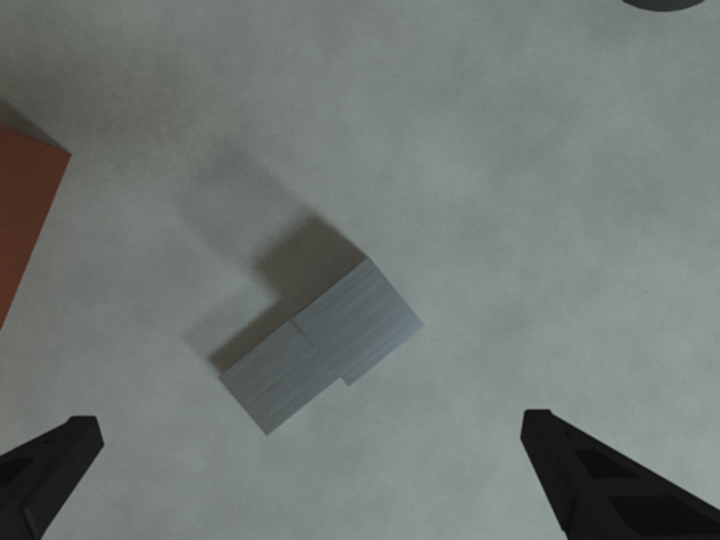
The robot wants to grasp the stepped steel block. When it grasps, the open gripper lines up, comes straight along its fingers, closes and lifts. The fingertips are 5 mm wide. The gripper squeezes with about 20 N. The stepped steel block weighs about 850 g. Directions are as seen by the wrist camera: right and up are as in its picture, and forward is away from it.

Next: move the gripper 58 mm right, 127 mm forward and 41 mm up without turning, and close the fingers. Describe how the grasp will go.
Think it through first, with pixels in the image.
Open fingertips: (371, 253) and (550, 250)
Their height above the table: 27 mm
Way in: a finger hits the stepped steel block at (370, 275).
Answer: A finger hits the stepped steel block on the way in.

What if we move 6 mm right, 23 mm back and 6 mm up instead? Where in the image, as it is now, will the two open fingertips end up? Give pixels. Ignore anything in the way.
(55, 445) and (611, 436)

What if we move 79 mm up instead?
(102, 44) and (521, 39)
